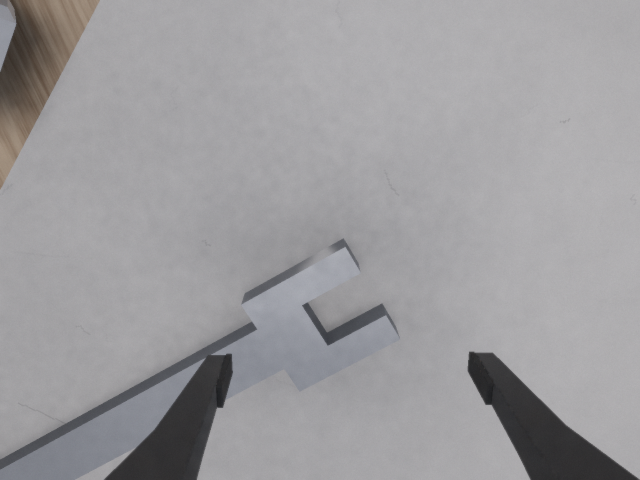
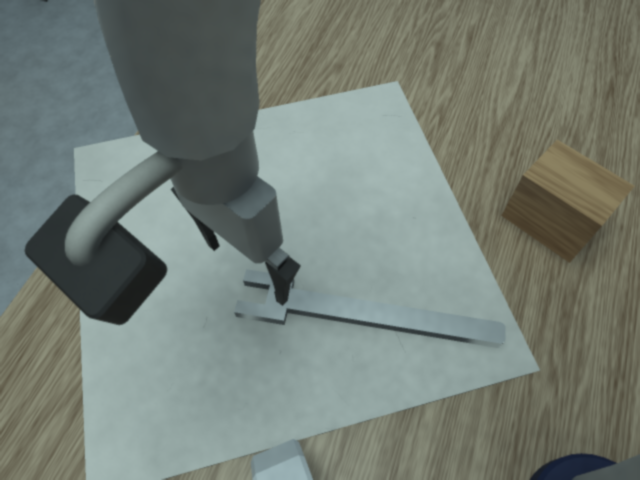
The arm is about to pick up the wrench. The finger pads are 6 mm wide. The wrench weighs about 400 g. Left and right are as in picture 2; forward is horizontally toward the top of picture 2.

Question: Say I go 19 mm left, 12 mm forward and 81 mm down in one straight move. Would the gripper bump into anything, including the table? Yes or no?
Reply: Yes
